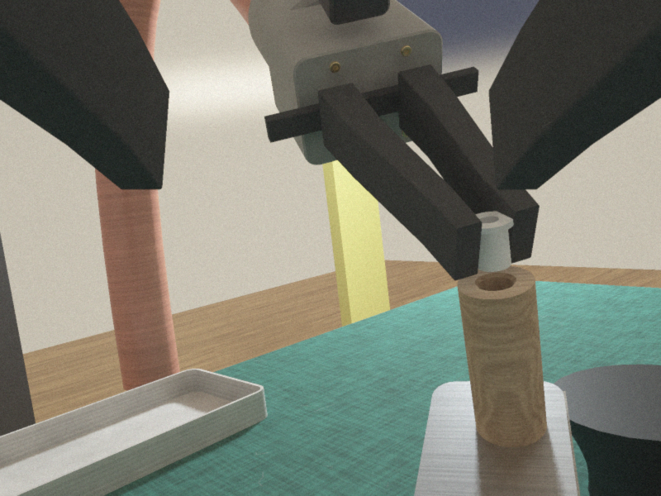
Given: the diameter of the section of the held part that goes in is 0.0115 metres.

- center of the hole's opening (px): (495, 281)
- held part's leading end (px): (493, 264)
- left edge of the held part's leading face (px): (476, 266)
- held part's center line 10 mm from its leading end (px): (490, 237)
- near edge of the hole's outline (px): (496, 289)
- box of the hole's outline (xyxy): [478, 274, 512, 289]
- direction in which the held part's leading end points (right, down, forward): [0.19, 0.92, 0.35]
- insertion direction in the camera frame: [0.19, 0.92, 0.35]
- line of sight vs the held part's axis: 65 deg
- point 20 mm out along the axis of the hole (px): (489, 227)
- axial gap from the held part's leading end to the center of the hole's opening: 6 mm
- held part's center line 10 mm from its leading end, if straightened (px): (490, 237)
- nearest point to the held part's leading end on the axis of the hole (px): (493, 264)
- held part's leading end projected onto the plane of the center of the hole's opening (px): (495, 281)
